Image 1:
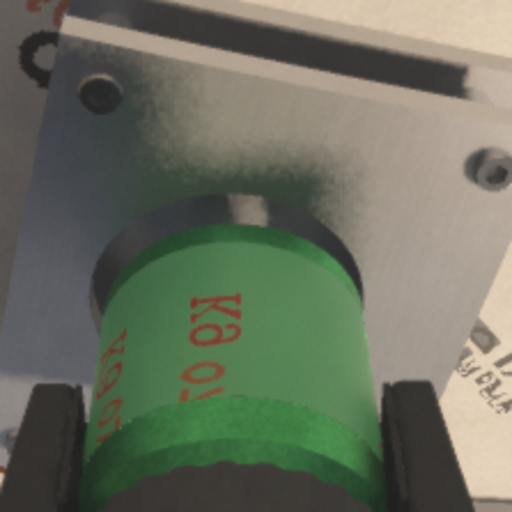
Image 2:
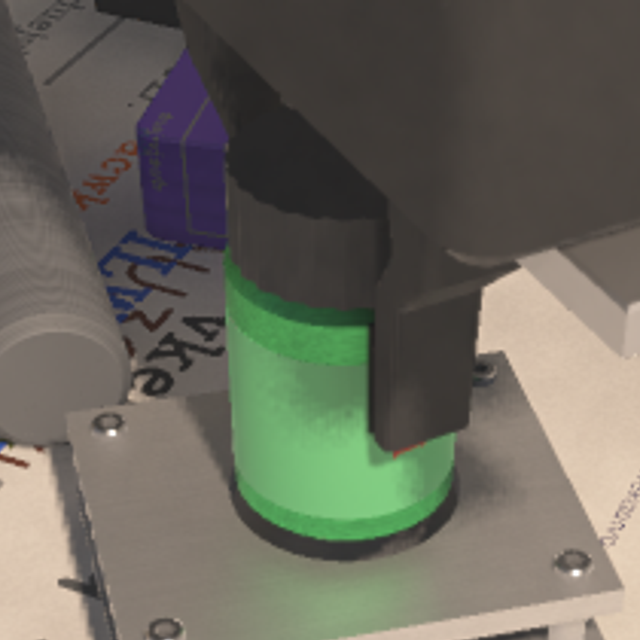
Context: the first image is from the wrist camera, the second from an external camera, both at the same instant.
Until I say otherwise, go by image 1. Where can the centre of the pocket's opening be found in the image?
(226, 305)

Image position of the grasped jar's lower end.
(233, 317)

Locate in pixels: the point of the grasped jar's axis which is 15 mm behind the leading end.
(233, 404)

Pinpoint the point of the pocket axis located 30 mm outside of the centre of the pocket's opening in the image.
(227, 494)

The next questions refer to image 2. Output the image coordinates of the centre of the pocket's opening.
(345, 484)

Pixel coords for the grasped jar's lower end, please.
(344, 480)

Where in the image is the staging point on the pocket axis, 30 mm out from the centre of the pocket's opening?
(343, 301)

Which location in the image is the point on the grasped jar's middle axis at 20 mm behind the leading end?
(343, 359)

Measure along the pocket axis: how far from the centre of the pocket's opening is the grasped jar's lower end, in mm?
1.5 mm

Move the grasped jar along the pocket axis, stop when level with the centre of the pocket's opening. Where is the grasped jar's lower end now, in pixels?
(344, 489)

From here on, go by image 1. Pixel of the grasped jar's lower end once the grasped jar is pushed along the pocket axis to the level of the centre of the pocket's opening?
(233, 308)

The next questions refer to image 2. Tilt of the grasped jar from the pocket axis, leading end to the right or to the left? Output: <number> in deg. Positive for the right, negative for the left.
0

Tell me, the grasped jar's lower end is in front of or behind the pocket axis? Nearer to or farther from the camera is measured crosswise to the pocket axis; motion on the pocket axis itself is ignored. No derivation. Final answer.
In front

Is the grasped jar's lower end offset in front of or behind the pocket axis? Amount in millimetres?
0.9 mm in front

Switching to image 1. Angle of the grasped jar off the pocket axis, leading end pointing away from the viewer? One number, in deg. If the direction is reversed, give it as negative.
0
